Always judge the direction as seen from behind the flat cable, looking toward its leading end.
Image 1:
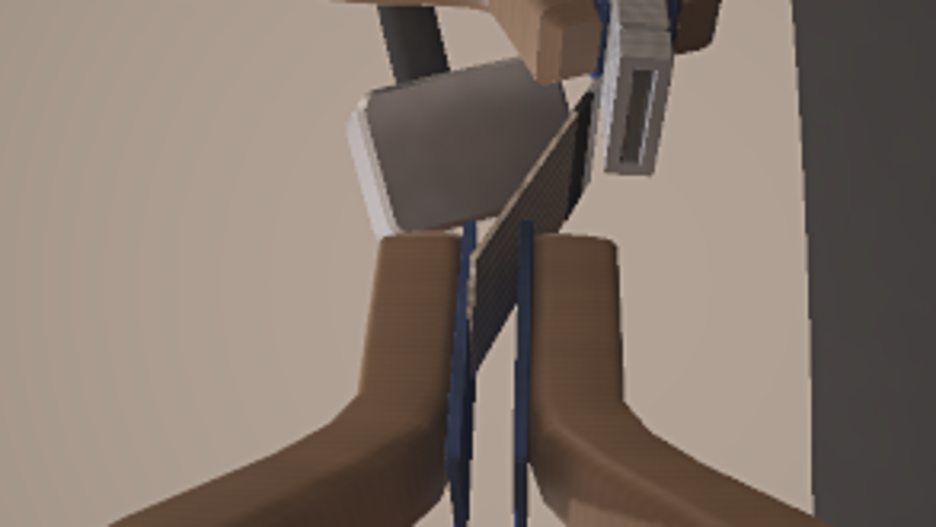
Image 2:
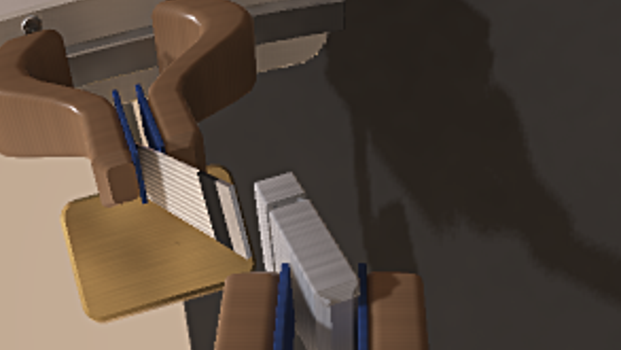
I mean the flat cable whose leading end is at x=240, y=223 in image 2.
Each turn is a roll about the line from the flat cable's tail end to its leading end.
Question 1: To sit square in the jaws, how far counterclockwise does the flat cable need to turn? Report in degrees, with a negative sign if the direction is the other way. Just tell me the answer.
4

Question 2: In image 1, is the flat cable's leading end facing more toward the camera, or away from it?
Away

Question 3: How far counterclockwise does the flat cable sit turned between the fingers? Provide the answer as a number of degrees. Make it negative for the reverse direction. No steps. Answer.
-4
